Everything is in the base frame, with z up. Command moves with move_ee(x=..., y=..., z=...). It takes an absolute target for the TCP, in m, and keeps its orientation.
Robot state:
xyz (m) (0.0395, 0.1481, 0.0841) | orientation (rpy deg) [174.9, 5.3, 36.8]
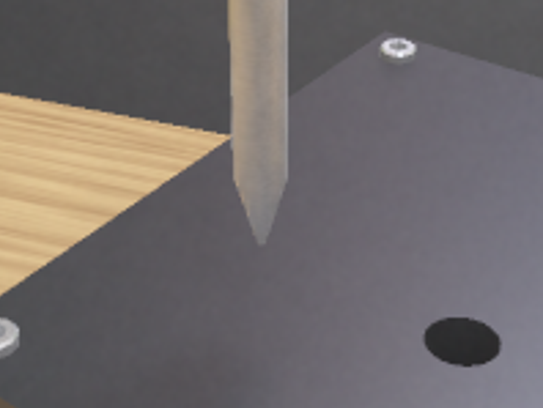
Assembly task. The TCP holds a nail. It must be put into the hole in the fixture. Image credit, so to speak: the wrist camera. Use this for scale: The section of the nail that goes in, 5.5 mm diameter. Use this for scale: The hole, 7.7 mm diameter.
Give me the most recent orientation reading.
[174.9, 5.3, 36.8]

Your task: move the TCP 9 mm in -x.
move_ee(x=0.0305, y=0.1481, z=0.0841)
